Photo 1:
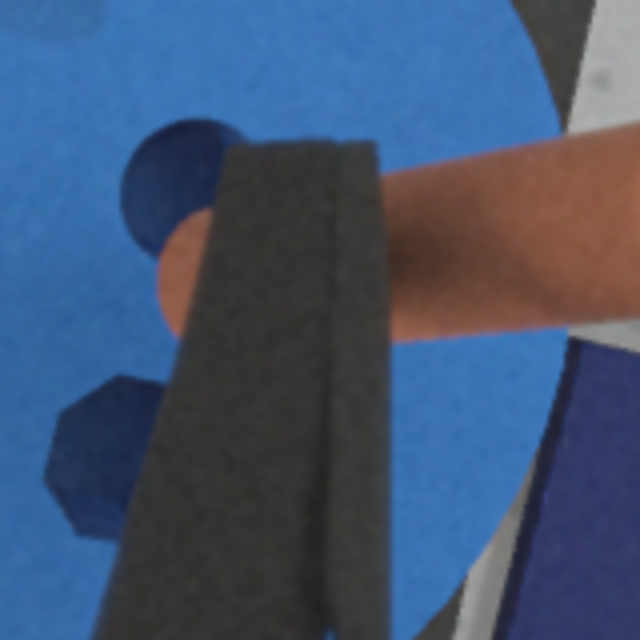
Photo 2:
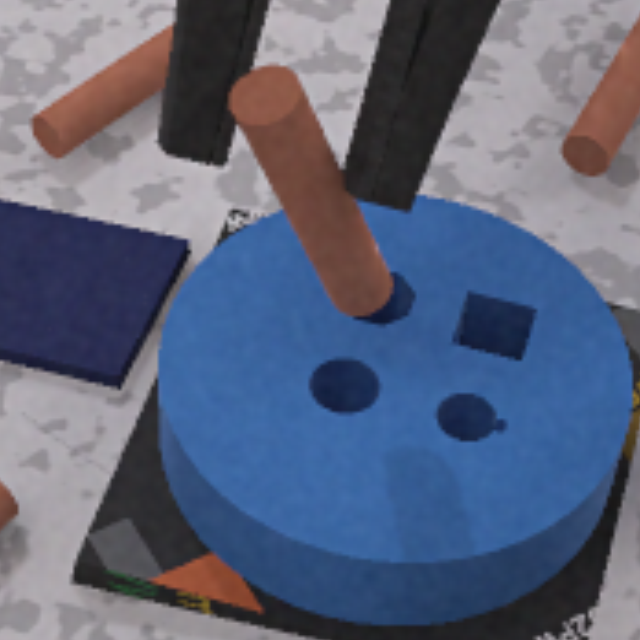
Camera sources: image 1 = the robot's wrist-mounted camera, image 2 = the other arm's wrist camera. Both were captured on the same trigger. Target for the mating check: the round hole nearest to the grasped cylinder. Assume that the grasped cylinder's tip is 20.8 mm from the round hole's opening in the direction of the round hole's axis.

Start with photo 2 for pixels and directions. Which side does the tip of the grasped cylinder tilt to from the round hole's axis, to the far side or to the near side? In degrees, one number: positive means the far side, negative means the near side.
12
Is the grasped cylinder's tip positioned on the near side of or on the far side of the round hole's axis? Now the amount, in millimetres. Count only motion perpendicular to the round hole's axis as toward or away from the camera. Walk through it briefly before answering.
Tip at (361, 288), round hole at (344, 385)
Gap along the axis ≈ 20.8 mm
Pushed straight in, it lands at (353, 366)
Its miss has a component of 20.0 px to the far side
Scale that way ≈ 4.4 px/mm
Offset = 20.0 / 4.4 = 4.5 mm
Final answer: 4.5 mm to the far side
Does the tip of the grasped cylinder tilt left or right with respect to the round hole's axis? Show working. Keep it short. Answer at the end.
Tip at (361, 288)
50 mm back along its center line: (276, 117)
If it were straight, that would be at (384, 68)
The difference has a component of 101.2 px left
At about 6.71 px/mm, that's 101.2 / 6.71 = 15.1 mm
Its back end leans asin(15.1 / 50) = 18° that way, so its tip points right
Final answer: Right
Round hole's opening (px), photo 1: (195, 193)
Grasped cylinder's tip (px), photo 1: (224, 282)
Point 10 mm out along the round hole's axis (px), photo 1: (216, 205)
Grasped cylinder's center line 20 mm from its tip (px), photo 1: (366, 261)
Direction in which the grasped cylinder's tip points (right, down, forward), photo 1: [-0.58, 0.22, 0.78]
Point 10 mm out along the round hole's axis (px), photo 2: (348, 349)
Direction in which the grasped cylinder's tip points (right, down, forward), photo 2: [0.25, 0.45, 0.86]
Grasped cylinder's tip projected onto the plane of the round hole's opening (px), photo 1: (179, 248)
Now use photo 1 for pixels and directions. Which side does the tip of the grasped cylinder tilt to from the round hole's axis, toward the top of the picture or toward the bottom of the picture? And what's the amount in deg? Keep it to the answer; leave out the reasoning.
10° down
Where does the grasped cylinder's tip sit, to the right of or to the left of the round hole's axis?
Left
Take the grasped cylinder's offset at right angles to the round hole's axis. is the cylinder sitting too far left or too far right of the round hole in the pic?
too far left
